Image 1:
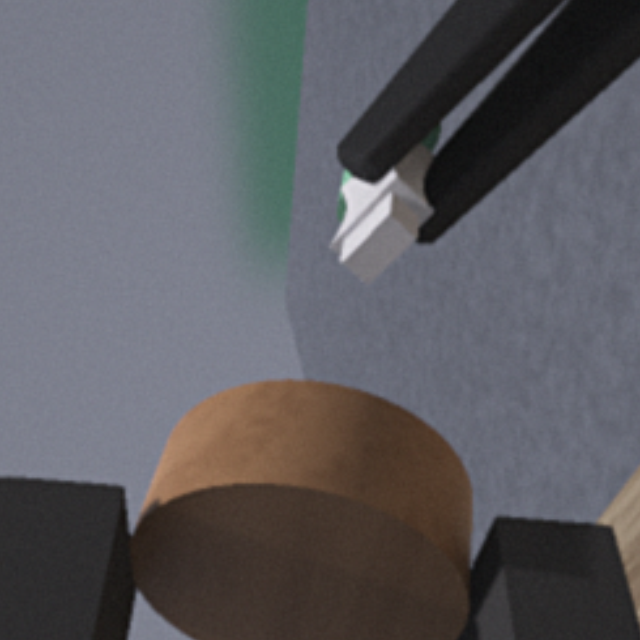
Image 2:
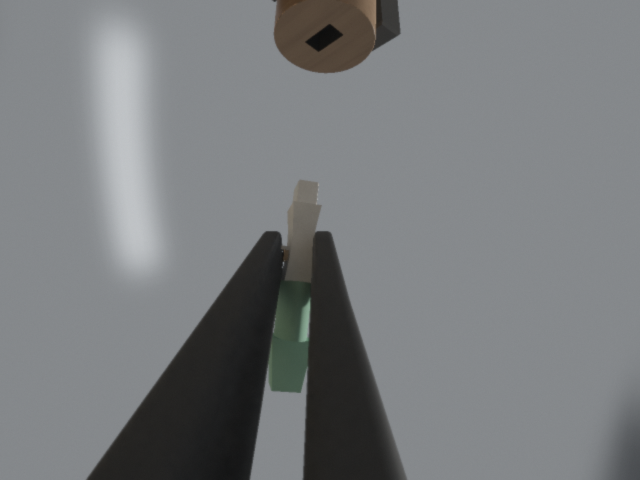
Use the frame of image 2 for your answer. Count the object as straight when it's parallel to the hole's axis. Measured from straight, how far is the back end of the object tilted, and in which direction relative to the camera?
6°, away from the camera
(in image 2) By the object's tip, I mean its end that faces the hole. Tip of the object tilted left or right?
Right
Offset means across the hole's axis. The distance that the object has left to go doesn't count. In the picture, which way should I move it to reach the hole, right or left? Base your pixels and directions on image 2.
right
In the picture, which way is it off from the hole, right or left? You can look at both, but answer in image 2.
left
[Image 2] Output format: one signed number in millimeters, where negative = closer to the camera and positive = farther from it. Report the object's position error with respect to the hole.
2.0
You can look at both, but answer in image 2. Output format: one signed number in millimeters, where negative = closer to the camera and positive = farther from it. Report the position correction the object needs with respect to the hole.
-2.0
